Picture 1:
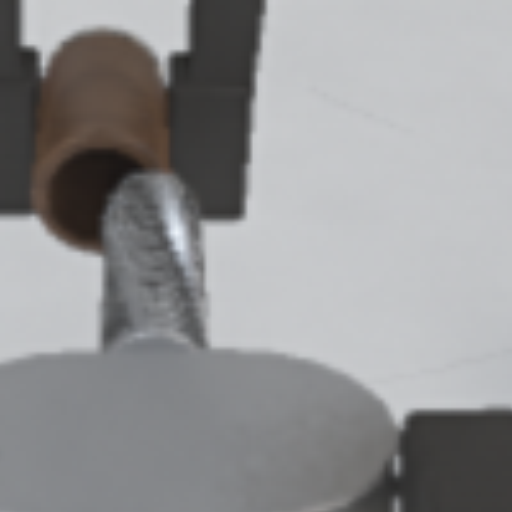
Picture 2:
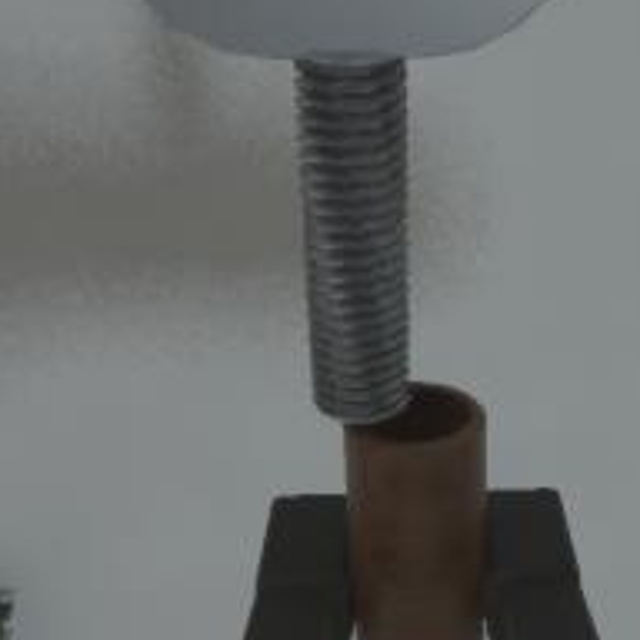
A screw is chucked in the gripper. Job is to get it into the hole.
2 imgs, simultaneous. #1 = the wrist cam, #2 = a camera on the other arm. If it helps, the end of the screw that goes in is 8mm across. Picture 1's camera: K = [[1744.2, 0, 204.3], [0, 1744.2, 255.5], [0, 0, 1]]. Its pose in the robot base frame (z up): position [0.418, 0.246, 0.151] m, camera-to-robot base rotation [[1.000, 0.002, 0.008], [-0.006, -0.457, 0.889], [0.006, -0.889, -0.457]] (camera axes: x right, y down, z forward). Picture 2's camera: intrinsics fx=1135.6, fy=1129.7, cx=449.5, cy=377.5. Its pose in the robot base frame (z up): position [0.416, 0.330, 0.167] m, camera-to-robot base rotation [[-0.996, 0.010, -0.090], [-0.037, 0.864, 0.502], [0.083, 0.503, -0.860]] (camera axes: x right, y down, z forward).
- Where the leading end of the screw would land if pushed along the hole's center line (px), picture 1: (152, 208)
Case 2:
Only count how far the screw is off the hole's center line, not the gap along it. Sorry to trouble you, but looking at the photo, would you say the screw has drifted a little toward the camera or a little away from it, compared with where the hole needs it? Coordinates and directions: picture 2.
away
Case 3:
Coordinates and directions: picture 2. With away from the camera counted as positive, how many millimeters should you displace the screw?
-1 mm
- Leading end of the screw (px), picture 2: (361, 398)
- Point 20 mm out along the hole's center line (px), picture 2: (408, 174)
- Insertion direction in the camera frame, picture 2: [0.01, 0.88, 0.47]
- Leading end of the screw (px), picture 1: (153, 213)
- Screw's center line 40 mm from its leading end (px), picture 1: (155, 467)
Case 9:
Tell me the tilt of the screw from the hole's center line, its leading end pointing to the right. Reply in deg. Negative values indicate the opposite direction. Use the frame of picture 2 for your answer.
-1
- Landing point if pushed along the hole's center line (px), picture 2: (361, 408)
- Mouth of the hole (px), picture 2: (414, 413)
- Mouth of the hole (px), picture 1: (101, 196)
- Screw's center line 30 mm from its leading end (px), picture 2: (349, 26)
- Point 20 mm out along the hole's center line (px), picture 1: (100, 323)
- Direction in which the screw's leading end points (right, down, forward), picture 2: [-0.02, 0.84, 0.54]
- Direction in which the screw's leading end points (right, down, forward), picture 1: [-0.03, -0.42, 0.91]
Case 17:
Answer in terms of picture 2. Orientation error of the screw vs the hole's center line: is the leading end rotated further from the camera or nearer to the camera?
Further
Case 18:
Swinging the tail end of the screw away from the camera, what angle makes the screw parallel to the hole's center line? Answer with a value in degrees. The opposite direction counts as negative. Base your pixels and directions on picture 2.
+5
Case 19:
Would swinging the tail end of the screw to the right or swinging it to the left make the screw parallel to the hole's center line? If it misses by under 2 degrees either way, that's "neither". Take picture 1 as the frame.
neither
